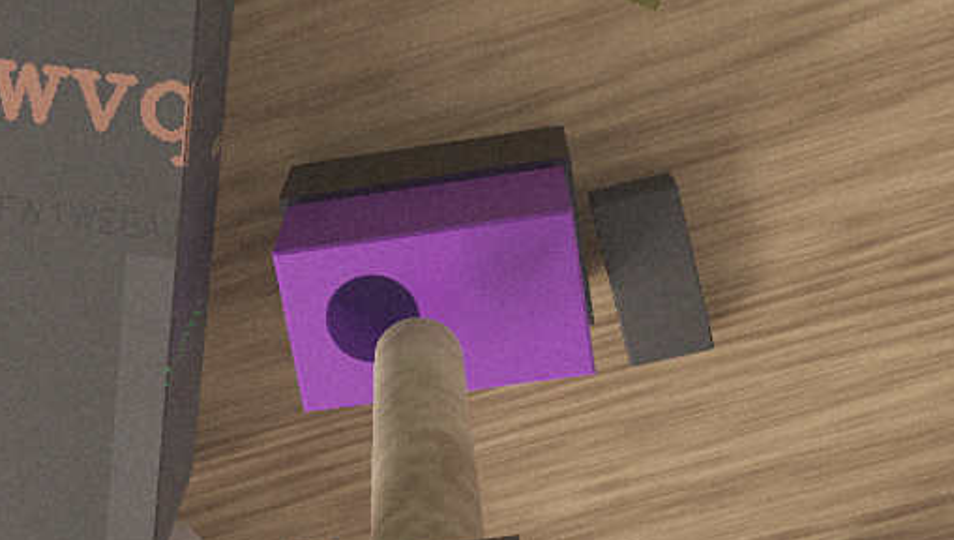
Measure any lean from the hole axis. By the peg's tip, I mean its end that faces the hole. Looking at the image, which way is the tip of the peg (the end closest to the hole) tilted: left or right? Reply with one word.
left
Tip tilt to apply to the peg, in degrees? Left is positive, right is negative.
-3°
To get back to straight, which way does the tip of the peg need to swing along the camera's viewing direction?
Toward the camera
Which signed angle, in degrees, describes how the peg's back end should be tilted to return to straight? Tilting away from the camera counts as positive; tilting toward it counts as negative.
+2°
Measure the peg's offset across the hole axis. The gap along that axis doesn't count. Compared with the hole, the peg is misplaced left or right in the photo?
Right
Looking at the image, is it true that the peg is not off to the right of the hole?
No
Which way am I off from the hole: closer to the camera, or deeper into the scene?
Deeper into the scene.
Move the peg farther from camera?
No
